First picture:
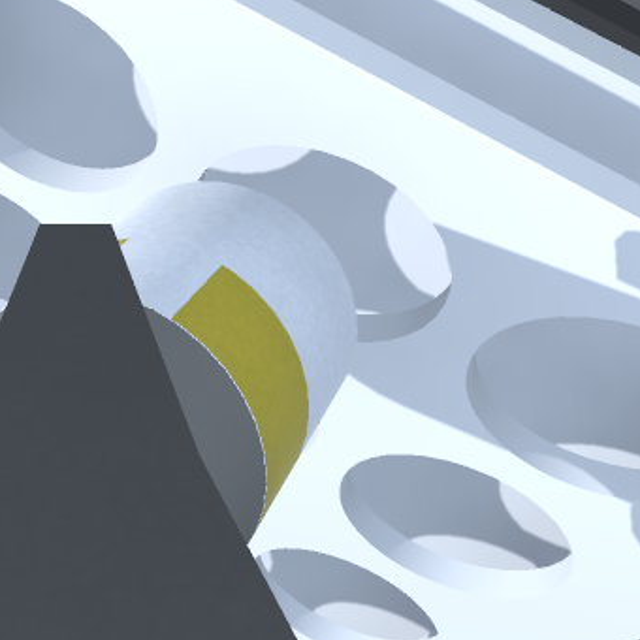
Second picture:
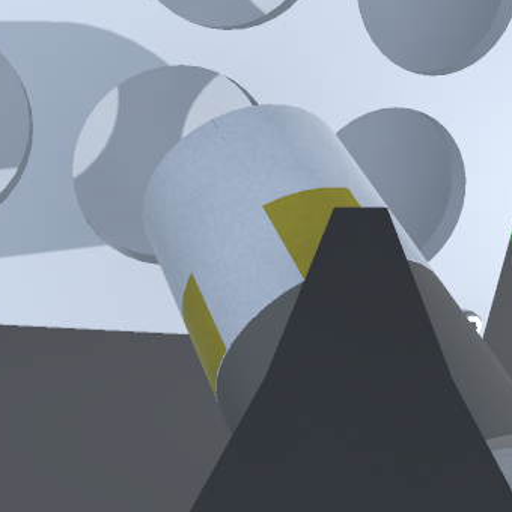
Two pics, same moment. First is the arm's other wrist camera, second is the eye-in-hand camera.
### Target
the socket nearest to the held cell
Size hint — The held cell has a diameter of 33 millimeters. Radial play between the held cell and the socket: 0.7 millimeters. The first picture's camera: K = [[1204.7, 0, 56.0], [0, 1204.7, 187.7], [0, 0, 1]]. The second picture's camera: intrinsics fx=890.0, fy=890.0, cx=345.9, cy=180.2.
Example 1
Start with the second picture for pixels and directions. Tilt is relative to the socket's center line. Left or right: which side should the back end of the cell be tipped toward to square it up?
Left
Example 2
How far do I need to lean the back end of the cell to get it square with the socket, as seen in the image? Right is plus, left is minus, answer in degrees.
-2°
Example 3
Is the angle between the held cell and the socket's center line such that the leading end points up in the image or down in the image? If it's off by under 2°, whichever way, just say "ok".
up
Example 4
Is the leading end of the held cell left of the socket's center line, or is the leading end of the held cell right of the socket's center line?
right
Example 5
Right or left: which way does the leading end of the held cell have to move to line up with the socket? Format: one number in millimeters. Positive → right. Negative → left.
-6.7
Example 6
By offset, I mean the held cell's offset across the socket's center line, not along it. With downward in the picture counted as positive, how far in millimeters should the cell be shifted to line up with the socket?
-0.9 mm
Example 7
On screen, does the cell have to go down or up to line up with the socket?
Up
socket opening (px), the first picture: (314, 249)
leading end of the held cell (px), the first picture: (222, 309)
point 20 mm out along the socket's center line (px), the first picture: (258, 366)
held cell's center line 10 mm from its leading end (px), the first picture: (192, 343)
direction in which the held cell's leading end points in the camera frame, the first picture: [0.46, -0.31, 0.83]
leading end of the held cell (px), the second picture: (246, 190)
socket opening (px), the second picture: (179, 167)
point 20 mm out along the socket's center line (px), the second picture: (214, 200)
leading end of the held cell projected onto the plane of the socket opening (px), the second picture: (217, 168)
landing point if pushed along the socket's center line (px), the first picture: (265, 227)
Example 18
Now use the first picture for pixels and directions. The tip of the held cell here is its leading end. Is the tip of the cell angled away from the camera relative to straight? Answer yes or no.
yes
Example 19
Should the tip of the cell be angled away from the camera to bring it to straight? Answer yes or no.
no
